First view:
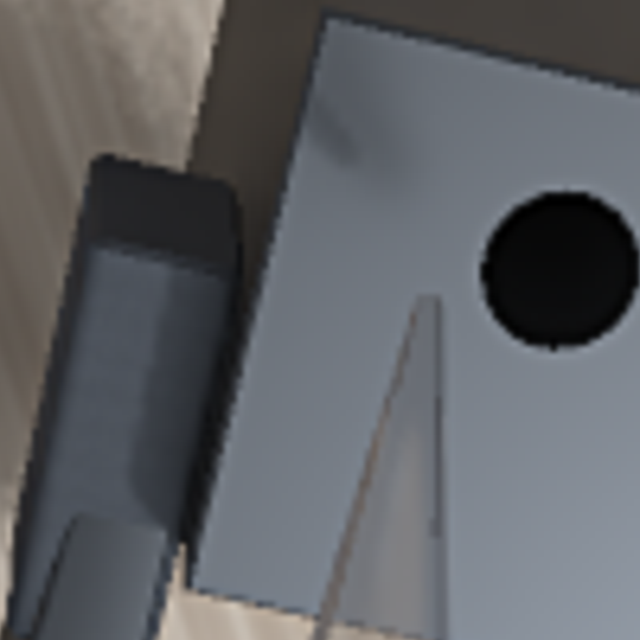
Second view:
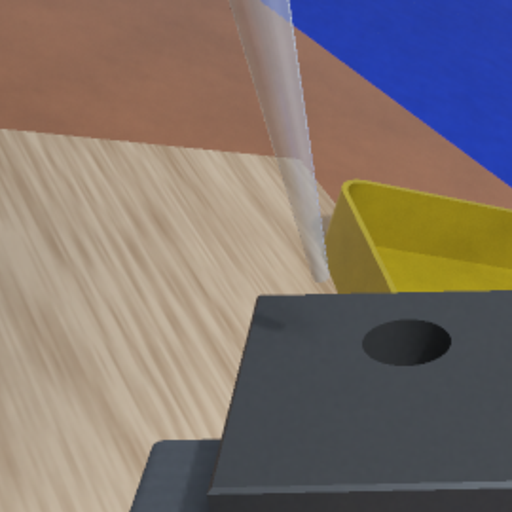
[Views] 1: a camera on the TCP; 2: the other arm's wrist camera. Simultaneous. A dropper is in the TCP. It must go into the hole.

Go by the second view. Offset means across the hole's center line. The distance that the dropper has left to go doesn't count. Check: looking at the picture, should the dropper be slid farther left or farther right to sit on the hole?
Farther right
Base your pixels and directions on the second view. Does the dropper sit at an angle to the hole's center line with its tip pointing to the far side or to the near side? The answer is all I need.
Far side
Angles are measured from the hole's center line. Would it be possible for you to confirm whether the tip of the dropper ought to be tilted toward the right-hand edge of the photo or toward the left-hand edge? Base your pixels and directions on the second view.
It ought to be tilted toward the left-hand edge.
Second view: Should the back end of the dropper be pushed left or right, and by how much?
Right, 6°
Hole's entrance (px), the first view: x=561, y=271
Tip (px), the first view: x=428, y=307
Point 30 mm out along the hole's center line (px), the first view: x=614, y=474
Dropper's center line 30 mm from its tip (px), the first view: x=395, y=550
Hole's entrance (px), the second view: x=406, y=342
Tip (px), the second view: x=321, y=277
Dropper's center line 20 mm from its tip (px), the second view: x=275, y=72
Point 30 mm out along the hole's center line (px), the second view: x=392, y=33
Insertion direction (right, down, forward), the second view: [0.01, 0.80, 0.60]
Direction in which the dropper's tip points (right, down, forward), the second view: [0.11, 0.75, 0.66]
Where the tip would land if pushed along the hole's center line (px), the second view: x=327, y=349
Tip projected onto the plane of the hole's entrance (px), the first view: x=420, y=259
